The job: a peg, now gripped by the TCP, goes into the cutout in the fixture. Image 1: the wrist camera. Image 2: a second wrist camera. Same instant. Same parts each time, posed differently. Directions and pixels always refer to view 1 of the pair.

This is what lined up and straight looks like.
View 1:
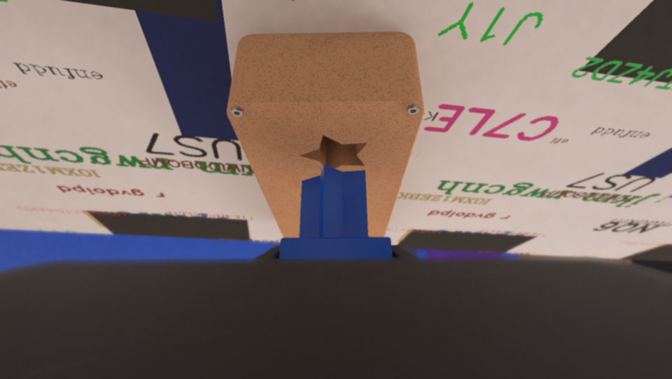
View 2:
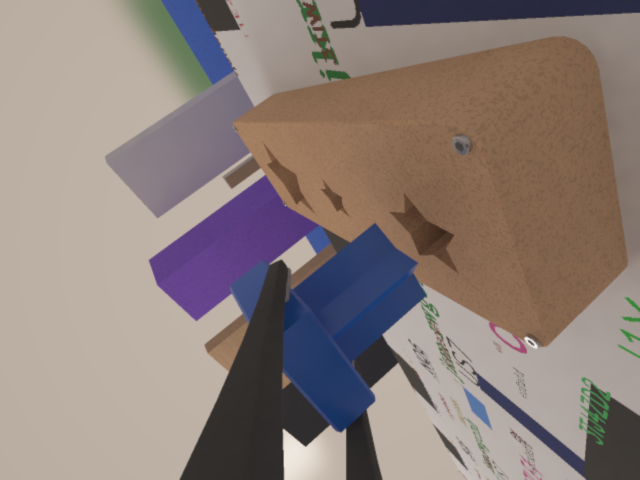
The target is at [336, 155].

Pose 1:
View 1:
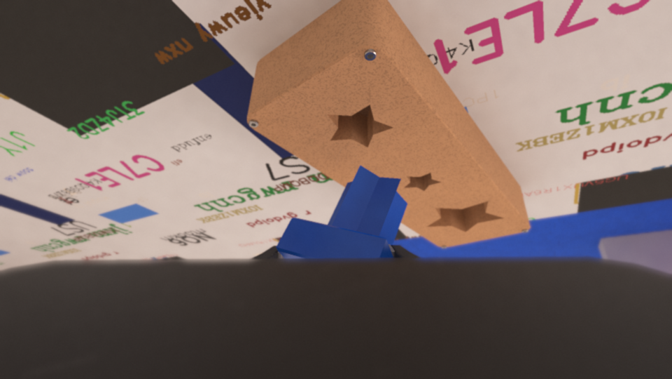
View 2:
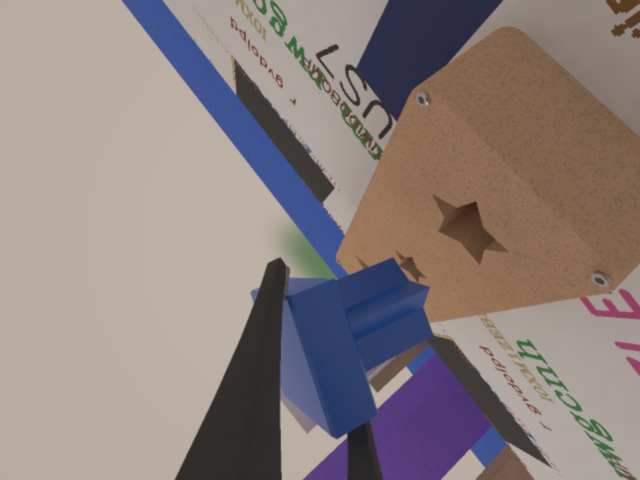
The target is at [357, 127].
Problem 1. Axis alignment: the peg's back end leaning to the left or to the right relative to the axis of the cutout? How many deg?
21.1 degrees left
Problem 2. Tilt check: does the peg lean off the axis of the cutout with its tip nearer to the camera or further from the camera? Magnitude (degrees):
5.0 degrees further

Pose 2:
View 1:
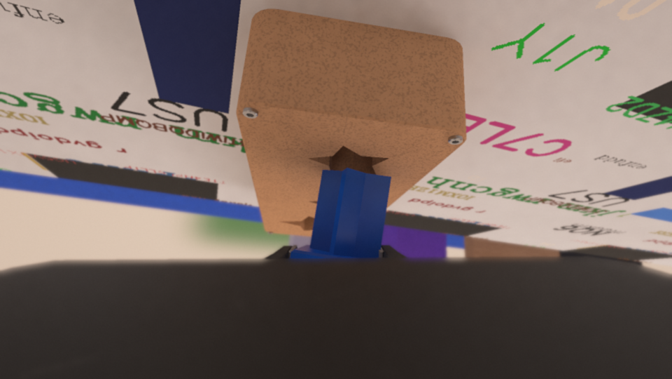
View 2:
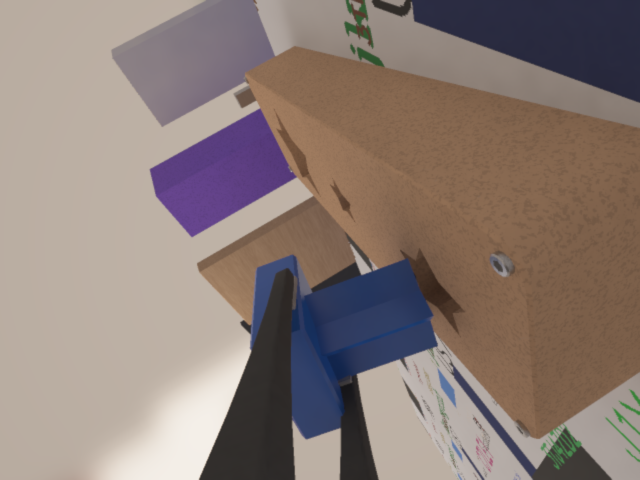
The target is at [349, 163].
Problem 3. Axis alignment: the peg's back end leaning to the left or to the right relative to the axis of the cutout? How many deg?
5.6 degrees left
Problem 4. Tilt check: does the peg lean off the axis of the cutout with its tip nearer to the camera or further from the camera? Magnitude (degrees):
11.4 degrees nearer

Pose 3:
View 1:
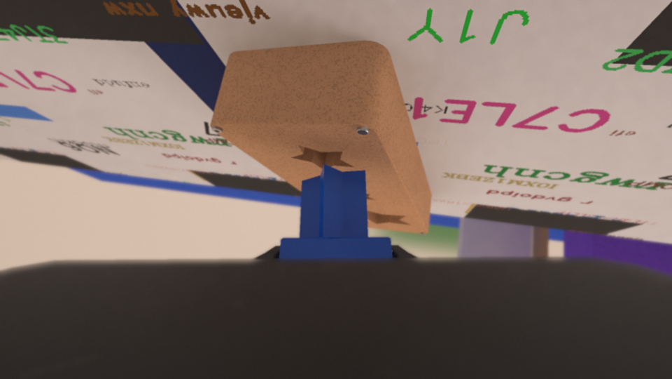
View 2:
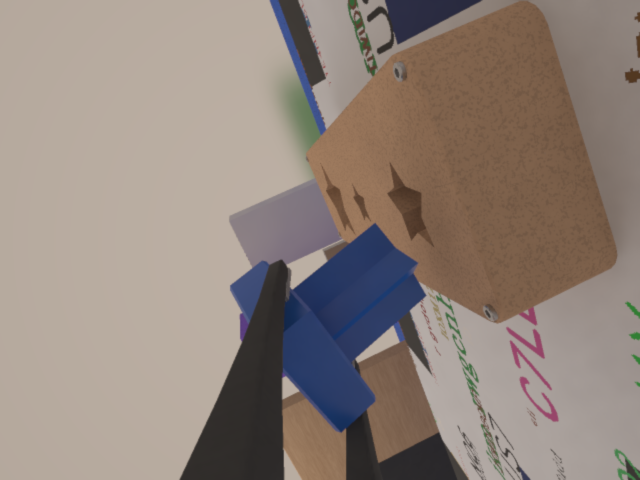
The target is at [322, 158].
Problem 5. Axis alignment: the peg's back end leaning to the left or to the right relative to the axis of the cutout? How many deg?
8.3 degrees right
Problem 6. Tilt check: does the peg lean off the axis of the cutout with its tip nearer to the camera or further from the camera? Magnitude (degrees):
12.4 degrees further

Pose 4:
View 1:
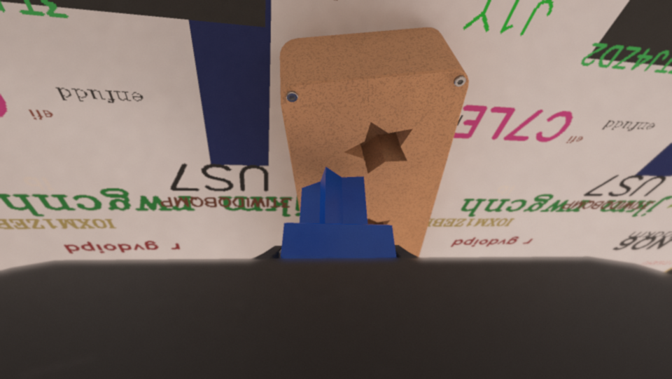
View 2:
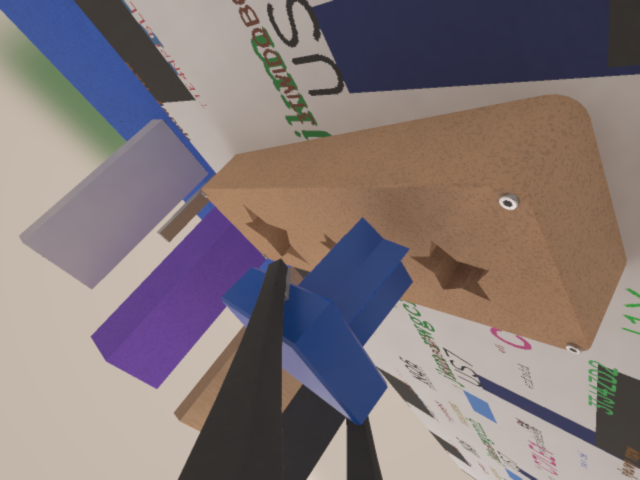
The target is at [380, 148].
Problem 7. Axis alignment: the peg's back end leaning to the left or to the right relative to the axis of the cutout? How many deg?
5.7 degrees left
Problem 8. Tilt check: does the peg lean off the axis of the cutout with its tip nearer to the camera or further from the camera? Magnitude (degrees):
1.1 degrees further
